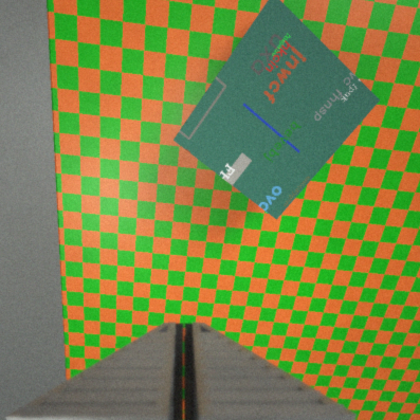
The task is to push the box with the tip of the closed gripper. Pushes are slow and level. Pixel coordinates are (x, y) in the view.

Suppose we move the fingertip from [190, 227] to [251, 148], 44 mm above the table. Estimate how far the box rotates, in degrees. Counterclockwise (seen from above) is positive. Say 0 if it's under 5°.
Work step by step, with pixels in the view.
In the view, it goes mostly up.
The center of mass is at [266, 120]. Projected to the push's height, it's at [271, 120].
The push's line passes through the center of mass.
Pushing up, through the center of mass, slides it with almost no turn.
Answer: 0
